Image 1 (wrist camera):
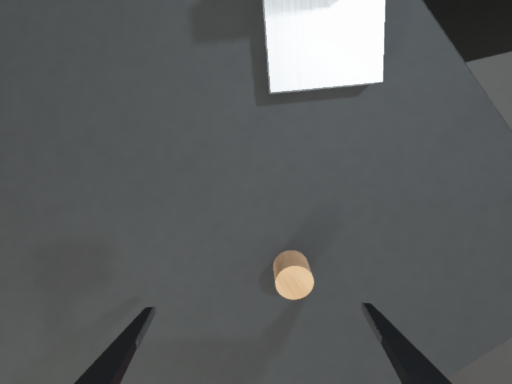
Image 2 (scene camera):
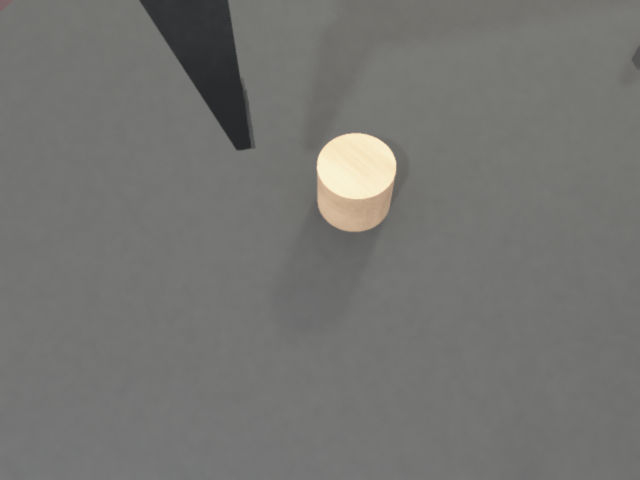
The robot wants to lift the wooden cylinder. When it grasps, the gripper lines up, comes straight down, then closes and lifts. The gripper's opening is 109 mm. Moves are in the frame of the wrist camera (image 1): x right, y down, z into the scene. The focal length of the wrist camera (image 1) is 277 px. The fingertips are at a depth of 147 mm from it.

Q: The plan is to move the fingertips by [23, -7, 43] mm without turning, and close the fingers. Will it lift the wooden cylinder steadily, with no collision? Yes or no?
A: Yes
